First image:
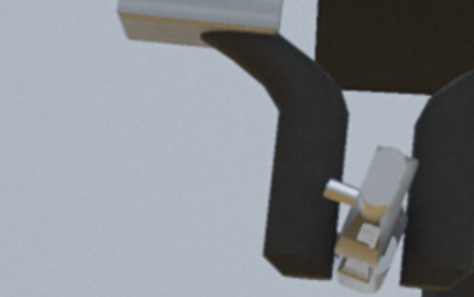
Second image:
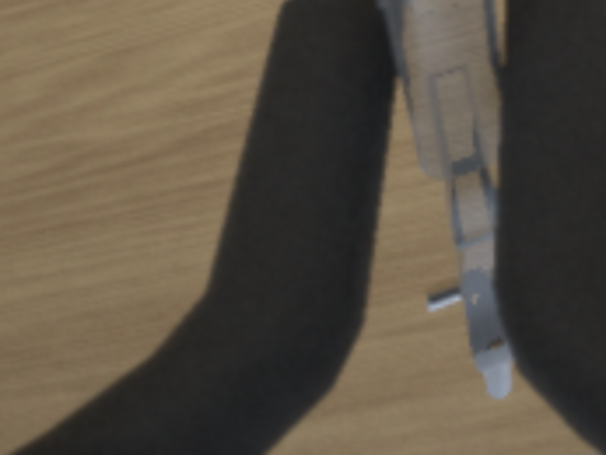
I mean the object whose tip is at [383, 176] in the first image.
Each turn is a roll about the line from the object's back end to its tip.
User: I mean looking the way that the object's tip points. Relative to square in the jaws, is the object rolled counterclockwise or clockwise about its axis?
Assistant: Counterclockwise
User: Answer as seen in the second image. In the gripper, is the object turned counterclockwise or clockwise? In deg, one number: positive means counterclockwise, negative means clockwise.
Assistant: 16
